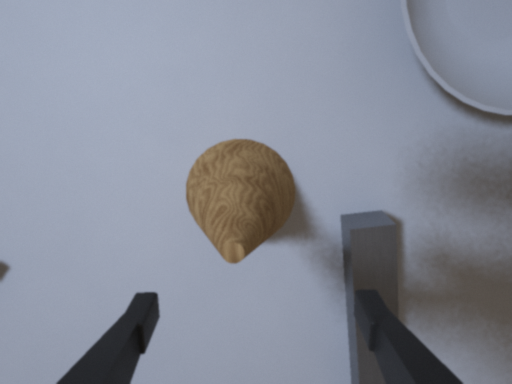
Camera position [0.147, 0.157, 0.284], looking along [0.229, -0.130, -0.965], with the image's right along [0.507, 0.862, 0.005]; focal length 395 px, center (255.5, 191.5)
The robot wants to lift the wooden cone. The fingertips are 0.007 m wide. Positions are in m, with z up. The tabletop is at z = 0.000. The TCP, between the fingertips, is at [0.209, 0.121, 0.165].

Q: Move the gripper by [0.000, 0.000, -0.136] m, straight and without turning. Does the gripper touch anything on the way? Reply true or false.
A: true
